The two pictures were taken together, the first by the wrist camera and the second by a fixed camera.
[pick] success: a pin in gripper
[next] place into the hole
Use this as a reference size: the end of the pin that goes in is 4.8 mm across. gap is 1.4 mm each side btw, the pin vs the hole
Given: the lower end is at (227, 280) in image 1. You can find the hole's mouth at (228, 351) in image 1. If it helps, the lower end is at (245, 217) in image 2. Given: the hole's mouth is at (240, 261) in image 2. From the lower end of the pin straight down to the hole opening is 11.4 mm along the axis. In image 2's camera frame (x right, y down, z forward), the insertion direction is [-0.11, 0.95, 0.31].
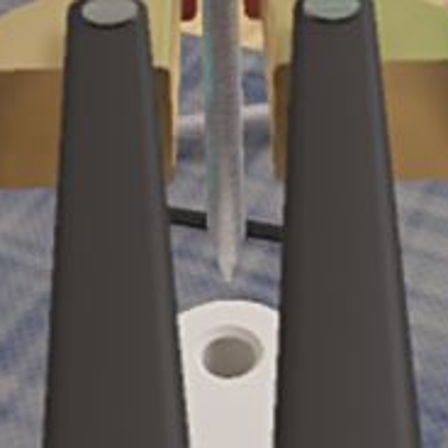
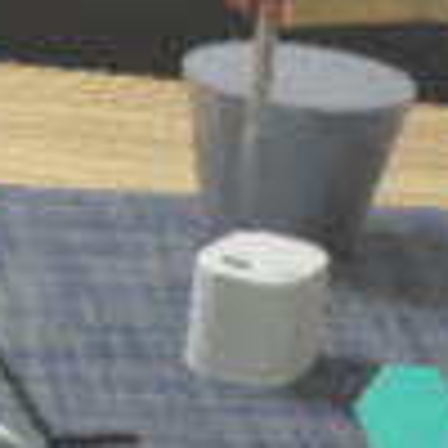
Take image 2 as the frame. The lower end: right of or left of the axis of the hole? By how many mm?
0.0 mm
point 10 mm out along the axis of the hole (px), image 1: (226, 289)
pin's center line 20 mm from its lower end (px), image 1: (224, 148)
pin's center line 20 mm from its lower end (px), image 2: (254, 138)
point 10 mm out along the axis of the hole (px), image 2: (244, 222)
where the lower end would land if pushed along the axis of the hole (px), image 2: (239, 261)
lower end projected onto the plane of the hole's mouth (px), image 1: (229, 351)
